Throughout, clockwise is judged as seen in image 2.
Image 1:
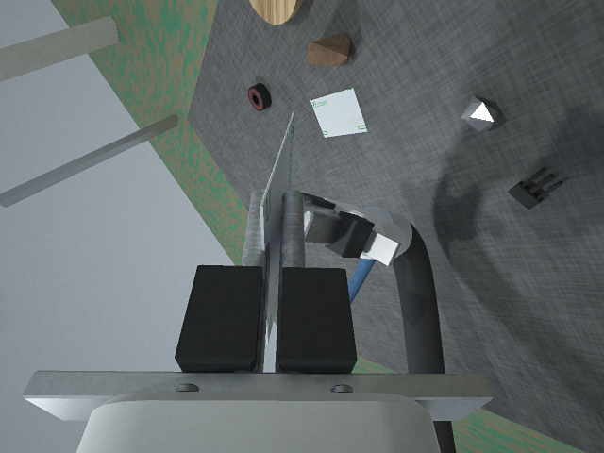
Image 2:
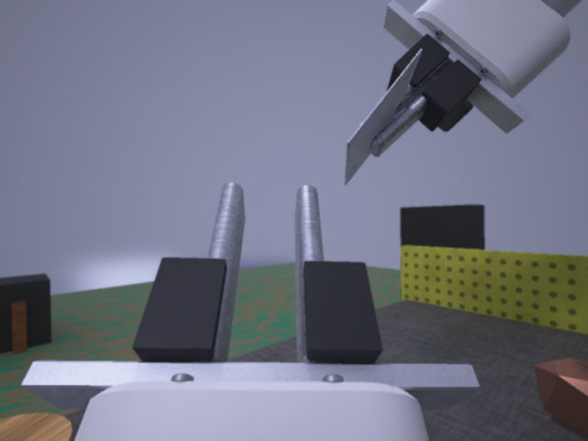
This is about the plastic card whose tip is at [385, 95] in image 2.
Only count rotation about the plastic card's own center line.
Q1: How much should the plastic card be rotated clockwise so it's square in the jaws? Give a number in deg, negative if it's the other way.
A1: 9.2
